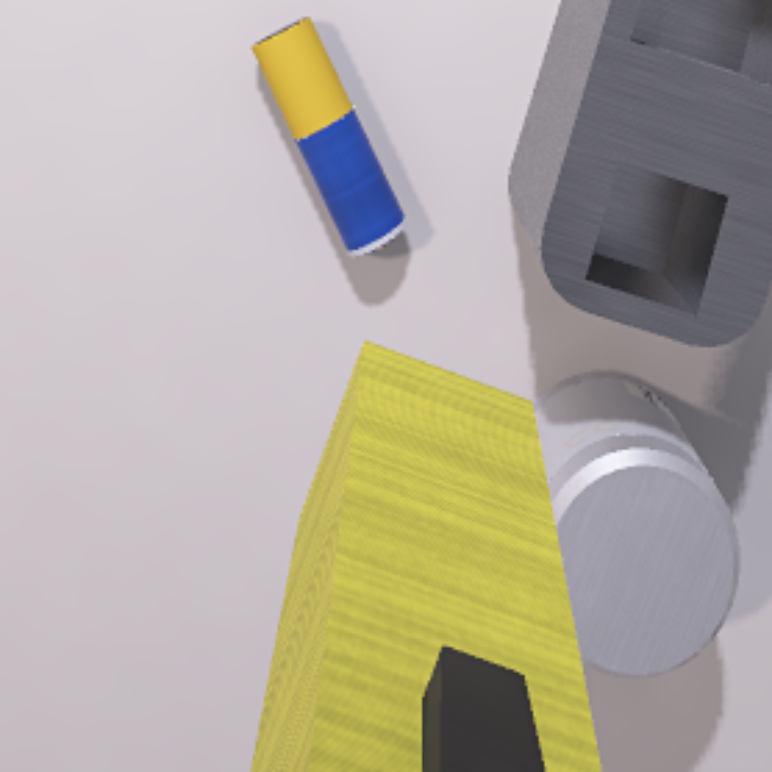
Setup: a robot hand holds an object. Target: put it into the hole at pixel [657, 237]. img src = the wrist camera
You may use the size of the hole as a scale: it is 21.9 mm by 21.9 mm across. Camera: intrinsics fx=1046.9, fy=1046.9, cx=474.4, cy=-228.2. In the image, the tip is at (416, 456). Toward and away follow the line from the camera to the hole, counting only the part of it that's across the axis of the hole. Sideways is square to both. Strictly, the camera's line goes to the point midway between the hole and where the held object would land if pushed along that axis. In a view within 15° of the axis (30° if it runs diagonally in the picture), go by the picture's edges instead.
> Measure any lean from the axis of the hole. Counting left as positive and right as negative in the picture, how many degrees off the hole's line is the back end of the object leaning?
5°
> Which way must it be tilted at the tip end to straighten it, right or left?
left
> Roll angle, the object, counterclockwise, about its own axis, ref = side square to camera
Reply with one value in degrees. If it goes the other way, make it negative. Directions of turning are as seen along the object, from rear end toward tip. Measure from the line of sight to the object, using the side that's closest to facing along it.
-20
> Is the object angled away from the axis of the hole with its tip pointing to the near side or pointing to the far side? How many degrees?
Near side, 3°
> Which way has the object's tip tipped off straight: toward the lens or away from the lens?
Toward the lens, by 3°.
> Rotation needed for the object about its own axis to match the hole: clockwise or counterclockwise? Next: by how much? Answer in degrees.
Counterclockwise, 2°
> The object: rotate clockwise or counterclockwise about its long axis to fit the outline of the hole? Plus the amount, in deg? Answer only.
Counterclockwise, 2°
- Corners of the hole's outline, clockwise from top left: (619, 160), (728, 196), (696, 315), (585, 279)
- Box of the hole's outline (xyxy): [585, 160, 728, 315]
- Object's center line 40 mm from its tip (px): (411, 762)
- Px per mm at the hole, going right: 5.4
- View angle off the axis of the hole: 21°
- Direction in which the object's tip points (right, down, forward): [-0.04, 0.07, 1.00]
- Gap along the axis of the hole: 71.2 mm
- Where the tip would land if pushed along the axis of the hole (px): (401, 261)
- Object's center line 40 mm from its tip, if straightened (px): (437, 715)
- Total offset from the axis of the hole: 47.6 mm
